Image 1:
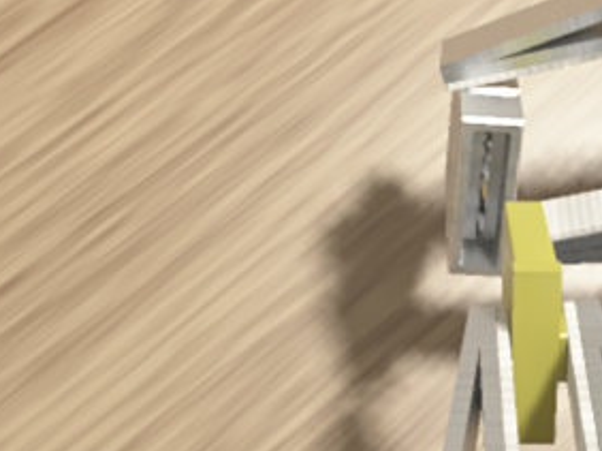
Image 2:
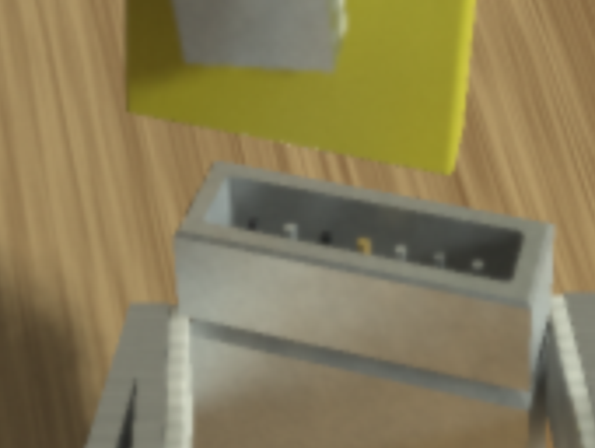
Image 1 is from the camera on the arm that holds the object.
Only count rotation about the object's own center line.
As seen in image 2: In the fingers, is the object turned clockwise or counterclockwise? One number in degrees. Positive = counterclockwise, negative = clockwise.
-3.0
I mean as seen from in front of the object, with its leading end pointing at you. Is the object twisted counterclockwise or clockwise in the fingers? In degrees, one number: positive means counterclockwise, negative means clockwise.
3.0
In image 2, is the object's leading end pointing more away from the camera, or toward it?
Away
